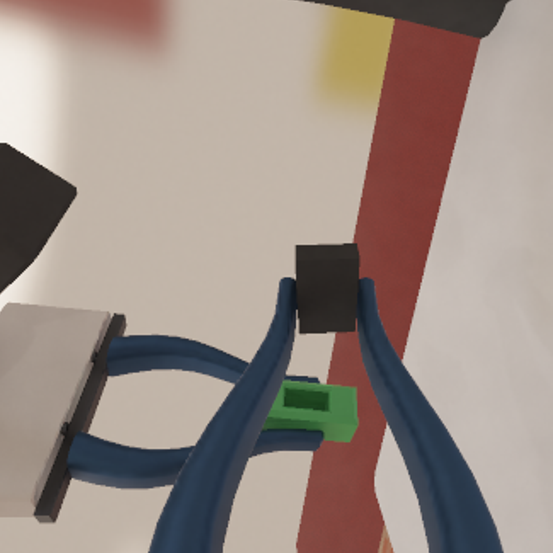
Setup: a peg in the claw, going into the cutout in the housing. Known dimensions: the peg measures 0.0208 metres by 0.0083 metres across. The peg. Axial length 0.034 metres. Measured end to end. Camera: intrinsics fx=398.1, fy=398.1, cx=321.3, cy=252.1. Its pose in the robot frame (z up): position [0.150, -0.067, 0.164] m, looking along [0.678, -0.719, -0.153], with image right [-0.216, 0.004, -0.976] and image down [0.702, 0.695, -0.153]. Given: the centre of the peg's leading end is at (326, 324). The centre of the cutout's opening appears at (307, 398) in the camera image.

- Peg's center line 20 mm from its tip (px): (326, 284)
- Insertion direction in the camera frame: [-0.16, 0.73, 0.66]
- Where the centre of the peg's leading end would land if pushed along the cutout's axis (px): (305, 404)
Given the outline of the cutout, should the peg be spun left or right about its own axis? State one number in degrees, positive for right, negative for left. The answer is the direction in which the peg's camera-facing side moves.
-3.6
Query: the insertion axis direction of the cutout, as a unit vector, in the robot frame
[1.00, 0.04, -0.06]
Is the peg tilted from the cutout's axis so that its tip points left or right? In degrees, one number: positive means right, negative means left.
10.2
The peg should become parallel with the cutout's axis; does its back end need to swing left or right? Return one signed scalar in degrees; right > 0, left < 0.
10.2
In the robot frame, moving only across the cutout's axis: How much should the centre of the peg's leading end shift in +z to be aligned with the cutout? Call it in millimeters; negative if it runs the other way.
-1.1
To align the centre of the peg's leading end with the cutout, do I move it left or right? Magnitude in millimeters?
0.3 mm right
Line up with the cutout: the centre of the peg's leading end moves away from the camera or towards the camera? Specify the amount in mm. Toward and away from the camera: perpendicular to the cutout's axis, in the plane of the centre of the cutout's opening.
3.3 mm away
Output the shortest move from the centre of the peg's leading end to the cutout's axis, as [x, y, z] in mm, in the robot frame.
[0.0, -3.1, -1.1]
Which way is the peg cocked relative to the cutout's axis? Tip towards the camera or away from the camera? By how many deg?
3.2 degrees towards
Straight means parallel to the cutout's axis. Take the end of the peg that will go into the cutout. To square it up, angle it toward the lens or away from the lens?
Away from the lens
